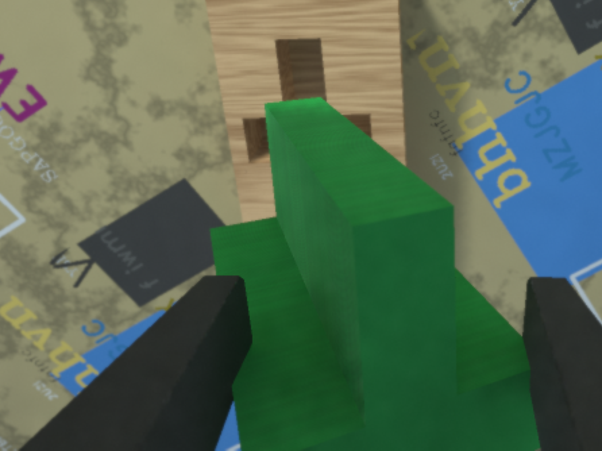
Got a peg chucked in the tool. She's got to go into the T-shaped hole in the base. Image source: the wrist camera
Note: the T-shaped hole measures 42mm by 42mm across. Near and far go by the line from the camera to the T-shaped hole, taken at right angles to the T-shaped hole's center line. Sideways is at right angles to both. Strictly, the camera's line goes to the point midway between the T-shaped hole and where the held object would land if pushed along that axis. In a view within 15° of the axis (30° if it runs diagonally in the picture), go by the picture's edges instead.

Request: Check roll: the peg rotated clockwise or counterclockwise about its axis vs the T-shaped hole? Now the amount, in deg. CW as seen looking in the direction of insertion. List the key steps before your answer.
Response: Across its tip, its midline runs from (206, 202) to (384, 172)
Matched to the T-shaped hole, that would run from (206, 204) to (384, 170)
So it's rolled about 1° clockwise
So: clockwise, 1°
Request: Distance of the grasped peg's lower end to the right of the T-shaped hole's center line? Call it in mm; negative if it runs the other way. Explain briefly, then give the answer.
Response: Tip at (300, 186), T-shaped hole at (304, 102)
Gap along the axis ≈ 62.0 mm
Pushed straight in, it lands at (334, 99)
Its miss has a component of 25.8 px right
Scale that way ≈ 3.12 px/mm
Offset = 25.8 / 3.12 = 8.3 mm
So: 8.3
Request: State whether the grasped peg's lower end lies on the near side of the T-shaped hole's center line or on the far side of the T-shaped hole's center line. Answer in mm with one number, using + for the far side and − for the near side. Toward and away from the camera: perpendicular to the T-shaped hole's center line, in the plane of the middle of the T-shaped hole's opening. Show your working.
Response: Tip at (300, 186), T-shaped hole at (304, 102)
Gap along the axis ≈ 62.0 mm
Pushed straight in, it lands at (334, 99)
Its miss has a component of 15.0 px to the near side
Scale that way ≈ 2.87 px/mm
Offset = 15.0 / 2.87 = 5.2 mm
So: -5.2
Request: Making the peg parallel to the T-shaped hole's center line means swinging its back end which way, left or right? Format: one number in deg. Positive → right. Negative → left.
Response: -16
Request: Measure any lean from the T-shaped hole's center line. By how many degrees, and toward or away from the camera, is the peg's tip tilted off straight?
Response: 16 degrees, away from the camera.
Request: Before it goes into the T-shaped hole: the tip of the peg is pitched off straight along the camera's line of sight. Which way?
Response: Away from the lens
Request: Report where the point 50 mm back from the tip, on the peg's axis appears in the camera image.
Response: (369, 300)
